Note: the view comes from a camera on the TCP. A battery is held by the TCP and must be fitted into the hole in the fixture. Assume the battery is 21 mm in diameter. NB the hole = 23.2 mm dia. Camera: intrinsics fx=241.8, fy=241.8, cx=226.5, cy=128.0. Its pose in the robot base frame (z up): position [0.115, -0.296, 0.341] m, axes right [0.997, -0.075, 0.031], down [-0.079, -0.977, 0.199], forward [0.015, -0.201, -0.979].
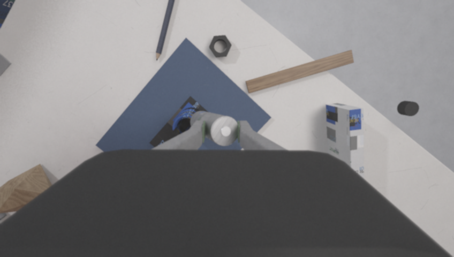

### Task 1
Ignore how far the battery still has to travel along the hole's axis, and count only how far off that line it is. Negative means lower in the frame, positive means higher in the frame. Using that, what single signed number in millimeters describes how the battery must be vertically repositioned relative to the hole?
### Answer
-15.4 mm

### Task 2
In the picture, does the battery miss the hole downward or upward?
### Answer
It misses upward in the picture.

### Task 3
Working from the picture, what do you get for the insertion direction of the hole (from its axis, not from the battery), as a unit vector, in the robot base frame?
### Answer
[0.00, 0.00, -1.00]

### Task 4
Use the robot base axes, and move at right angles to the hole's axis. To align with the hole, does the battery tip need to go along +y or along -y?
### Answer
-y

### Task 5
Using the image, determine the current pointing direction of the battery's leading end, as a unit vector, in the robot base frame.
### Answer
[-0.32, -0.05, -0.95]

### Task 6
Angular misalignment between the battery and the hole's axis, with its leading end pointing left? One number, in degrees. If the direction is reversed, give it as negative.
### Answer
18

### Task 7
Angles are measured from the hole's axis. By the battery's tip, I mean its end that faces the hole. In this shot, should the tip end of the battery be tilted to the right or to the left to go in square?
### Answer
It should be tilted to the right.

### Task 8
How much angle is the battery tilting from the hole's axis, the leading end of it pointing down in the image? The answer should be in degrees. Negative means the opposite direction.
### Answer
4

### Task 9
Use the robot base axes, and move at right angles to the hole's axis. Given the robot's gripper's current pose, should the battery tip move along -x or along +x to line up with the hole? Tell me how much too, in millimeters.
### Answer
-x, 22.1 mm

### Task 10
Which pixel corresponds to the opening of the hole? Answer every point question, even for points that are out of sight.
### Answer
[186, 128]

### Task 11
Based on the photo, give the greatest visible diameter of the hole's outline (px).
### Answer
20 px

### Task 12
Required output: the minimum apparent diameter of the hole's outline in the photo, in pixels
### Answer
19 px

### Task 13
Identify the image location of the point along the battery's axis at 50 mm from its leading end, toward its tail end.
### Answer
[216, 127]

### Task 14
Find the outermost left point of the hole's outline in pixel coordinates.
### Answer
[176, 128]

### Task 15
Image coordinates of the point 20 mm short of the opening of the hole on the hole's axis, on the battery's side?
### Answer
[183, 131]

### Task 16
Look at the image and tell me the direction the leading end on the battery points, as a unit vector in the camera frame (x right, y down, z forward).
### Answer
[-0.34, -0.12, 0.93]

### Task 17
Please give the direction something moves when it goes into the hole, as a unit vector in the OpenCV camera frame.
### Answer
[-0.03, -0.20, 0.98]

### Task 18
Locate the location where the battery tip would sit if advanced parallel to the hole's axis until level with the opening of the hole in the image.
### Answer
[204, 114]

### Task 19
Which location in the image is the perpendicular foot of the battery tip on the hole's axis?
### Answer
[179, 137]

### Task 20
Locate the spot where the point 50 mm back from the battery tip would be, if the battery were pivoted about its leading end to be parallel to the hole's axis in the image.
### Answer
[196, 133]
